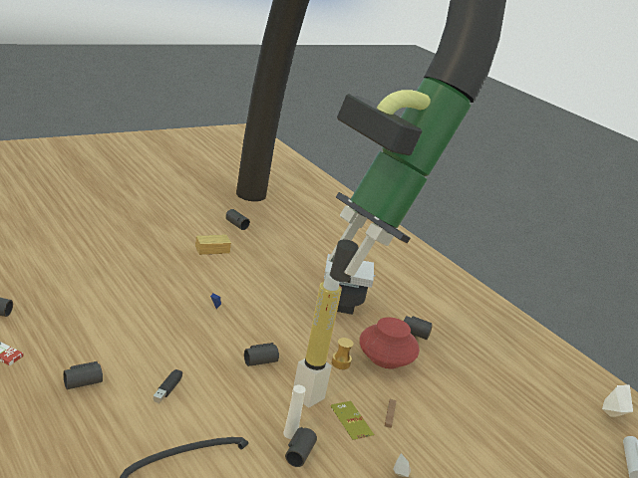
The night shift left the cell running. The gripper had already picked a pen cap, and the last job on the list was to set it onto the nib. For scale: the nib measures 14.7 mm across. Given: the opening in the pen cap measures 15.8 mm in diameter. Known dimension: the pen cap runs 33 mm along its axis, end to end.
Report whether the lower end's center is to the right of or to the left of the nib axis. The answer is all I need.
Right
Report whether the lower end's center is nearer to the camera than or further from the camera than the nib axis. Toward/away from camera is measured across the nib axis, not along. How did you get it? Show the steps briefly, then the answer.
Lower end at (339, 276), nib at (334, 267)
Gap along the axis ≈ 5.4 mm
Pushed straight on, it lands at (338, 281)
Its miss has a component of 12.9 px nearer to the camera
Scale that way ≈ 0.55 px/mm
Offset = 12.9 / 0.55 = 23.5 mm
=> Nearer
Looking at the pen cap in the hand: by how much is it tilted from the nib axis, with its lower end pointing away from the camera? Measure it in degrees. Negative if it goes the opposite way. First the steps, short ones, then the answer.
If it were straight, the pen cap would be seen about 60° from end-on
It's seen about 58° from end-on
Its upper end leans 60 - 58 = 2° nearer to the camera, so its lower end points further from the camera
=> 2
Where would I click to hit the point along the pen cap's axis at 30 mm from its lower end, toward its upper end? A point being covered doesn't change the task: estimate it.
(347, 248)
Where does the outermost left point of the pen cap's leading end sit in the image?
(329, 273)
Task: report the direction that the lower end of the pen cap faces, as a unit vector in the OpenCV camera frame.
[-0.20, 0.85, 0.49]
